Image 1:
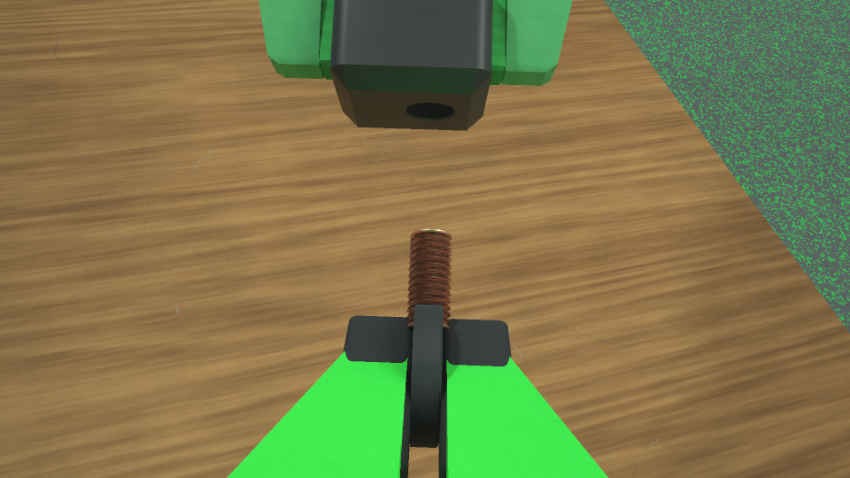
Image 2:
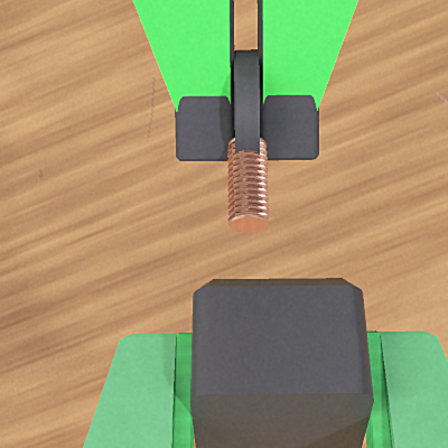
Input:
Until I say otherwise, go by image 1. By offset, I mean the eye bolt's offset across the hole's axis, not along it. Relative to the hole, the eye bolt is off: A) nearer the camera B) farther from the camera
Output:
B
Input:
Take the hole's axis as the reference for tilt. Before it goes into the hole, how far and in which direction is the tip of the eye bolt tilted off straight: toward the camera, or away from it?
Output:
9° away from the camera
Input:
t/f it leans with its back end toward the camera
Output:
true
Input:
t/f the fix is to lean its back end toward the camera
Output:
false
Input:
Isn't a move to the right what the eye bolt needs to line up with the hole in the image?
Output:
No
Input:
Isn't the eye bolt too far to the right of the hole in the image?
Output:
Yes
